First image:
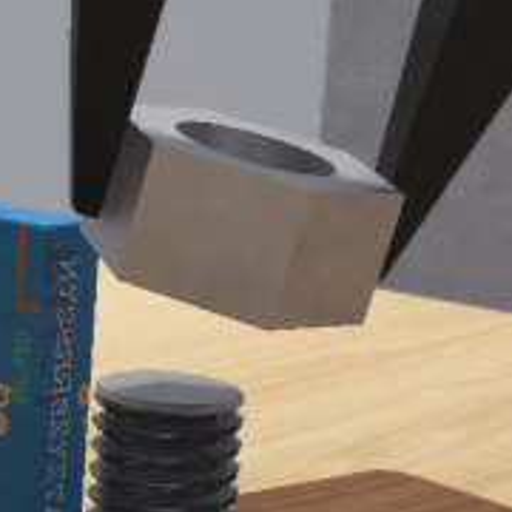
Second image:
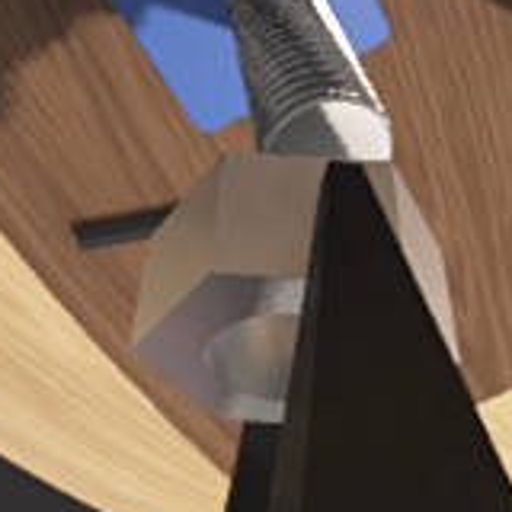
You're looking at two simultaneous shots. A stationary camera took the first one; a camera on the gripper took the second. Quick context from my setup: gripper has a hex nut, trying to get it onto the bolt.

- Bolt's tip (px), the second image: (329, 157)
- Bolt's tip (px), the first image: (169, 386)
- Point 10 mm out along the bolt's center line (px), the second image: (342, 192)
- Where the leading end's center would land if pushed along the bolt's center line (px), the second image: (278, 174)
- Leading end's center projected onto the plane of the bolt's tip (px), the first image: (207, 400)
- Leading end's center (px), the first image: (217, 277)
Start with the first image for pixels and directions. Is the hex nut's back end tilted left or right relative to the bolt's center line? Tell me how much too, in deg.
Right, 12 degrees
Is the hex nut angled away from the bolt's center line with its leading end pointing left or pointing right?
Left
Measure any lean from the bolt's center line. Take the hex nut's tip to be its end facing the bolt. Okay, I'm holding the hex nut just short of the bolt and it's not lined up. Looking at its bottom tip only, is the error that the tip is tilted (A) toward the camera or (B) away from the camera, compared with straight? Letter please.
B
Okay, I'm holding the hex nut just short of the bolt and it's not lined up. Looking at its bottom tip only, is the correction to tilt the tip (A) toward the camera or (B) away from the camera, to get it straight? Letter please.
A
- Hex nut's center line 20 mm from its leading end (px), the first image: (255, 150)
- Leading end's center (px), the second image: (297, 246)
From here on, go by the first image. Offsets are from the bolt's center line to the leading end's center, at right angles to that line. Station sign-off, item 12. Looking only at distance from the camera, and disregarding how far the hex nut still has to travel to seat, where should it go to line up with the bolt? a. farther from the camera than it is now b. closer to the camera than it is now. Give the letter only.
a
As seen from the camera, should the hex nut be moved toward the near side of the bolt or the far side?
far
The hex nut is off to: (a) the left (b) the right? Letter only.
b
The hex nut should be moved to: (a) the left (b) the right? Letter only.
a
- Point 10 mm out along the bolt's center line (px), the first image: (174, 323)
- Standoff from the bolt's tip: 18.8 mm
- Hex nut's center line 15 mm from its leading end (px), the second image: (296, 329)
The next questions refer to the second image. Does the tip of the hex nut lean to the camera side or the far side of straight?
It leans to the camera side, by 6°.
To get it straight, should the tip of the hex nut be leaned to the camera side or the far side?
Lean it 6° to the far side.
